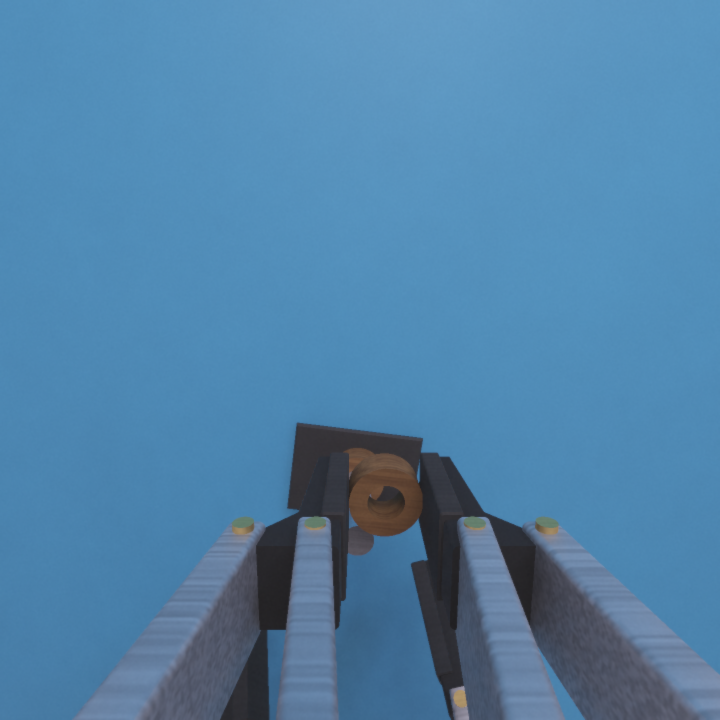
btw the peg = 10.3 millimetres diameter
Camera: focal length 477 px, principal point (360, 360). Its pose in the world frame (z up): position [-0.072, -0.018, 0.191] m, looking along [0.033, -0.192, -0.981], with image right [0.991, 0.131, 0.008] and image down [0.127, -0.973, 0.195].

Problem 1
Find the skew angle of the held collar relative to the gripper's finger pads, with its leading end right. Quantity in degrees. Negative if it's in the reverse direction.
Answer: -2
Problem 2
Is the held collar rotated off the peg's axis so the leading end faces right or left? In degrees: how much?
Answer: Left, 2°
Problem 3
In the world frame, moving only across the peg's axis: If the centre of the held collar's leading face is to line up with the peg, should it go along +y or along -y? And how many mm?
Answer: -y, 20.0 mm
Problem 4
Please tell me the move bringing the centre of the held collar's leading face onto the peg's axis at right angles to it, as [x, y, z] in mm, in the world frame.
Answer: [-5.2, -20.0, 0.0]
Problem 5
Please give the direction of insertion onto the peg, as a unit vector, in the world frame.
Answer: [0.00, 0.00, -1.00]
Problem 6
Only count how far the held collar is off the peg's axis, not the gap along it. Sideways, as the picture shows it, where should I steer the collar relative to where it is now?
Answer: Further left
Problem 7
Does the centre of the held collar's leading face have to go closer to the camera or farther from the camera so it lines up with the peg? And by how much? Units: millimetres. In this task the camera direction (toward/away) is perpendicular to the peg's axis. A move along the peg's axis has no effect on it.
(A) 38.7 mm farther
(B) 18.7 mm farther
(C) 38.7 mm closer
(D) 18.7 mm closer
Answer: B
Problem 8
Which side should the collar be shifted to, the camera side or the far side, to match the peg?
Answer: The far side, 18.7 mm.
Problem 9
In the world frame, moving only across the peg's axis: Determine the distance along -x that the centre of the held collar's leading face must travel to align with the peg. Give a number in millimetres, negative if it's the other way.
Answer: 5.2
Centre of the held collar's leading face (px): (382, 485)
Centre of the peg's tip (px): (357, 540)
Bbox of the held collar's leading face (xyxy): [348, 453, 417, 516]
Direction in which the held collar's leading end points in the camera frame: [-0.04, -0.22, 0.97]
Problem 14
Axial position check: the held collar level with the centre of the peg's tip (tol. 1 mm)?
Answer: Yes
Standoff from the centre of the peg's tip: 0.6 mm
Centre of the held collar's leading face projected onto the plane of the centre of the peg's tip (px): (382, 484)
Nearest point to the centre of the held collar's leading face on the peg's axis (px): (357, 542)
